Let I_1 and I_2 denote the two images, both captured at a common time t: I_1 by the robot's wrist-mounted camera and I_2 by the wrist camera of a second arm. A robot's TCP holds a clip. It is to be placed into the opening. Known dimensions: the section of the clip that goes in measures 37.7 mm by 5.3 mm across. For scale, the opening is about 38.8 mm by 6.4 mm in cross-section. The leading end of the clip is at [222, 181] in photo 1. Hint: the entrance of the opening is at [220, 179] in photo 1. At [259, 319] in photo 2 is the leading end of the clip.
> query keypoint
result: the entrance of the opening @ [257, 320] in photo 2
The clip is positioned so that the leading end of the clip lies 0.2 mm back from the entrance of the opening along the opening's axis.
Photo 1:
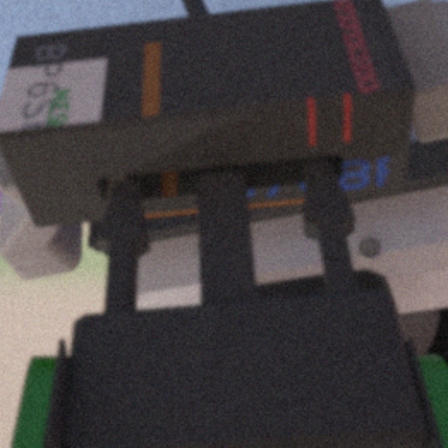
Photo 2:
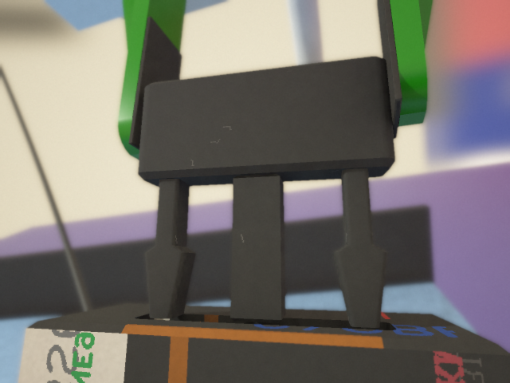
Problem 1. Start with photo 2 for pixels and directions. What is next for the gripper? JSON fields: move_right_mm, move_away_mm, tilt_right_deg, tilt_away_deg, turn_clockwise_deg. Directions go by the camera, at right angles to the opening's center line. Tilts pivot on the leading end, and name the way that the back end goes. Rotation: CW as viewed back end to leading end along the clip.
{"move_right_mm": -0.2, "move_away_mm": 0.3, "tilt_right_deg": 0, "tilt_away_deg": 0, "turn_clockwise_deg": 0}
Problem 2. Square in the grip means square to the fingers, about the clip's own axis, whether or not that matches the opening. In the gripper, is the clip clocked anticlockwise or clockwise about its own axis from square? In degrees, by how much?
Anticlockwise, 8.0°
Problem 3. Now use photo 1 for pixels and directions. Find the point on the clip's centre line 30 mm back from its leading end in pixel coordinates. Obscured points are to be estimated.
[234, 374]
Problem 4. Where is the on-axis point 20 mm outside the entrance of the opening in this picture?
[227, 297]
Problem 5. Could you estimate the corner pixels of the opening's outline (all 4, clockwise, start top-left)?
[95, 178], [344, 153], [344, 180], [103, 203]
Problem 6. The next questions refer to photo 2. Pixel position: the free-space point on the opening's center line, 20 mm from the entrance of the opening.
[258, 192]
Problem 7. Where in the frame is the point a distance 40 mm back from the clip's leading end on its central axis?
[259, 81]
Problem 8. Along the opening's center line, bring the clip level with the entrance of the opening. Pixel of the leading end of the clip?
[259, 320]
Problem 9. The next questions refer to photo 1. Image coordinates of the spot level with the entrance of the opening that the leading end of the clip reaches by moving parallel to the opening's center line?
[222, 180]
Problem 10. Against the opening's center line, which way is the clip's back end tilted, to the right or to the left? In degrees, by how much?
Left, 0.1°
